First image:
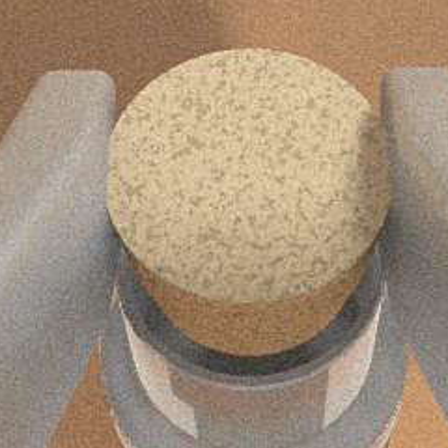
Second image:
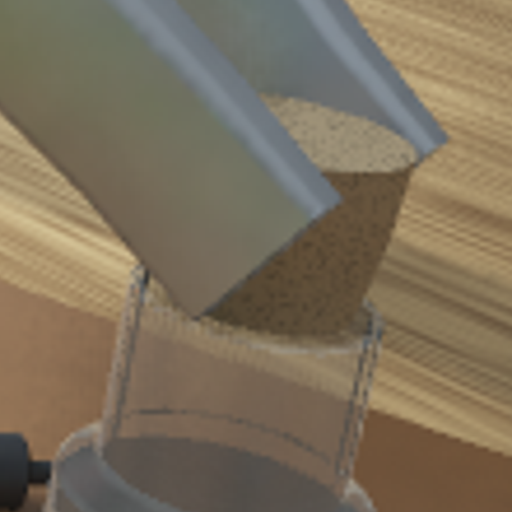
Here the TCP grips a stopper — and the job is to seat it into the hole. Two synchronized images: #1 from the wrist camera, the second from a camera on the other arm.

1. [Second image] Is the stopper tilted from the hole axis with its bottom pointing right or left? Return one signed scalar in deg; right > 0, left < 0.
0
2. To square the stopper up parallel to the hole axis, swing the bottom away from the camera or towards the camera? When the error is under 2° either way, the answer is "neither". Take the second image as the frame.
neither
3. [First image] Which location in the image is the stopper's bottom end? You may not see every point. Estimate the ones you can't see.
(251, 259)
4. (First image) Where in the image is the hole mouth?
(250, 260)
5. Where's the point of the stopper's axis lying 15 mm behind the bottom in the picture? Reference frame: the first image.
(249, 201)
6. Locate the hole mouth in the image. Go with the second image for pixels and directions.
(257, 296)
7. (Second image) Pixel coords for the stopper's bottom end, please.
(257, 295)
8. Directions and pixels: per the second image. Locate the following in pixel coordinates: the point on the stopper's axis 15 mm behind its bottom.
(281, 185)
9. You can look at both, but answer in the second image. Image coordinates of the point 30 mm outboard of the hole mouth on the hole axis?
(305, 73)
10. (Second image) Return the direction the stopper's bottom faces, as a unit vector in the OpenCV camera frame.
[-0.18, 0.94, 0.28]
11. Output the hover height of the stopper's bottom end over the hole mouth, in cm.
0.0
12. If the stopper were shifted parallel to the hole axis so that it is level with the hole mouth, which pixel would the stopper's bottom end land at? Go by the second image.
(257, 297)
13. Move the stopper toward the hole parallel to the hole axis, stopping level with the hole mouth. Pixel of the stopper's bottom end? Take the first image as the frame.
(251, 260)
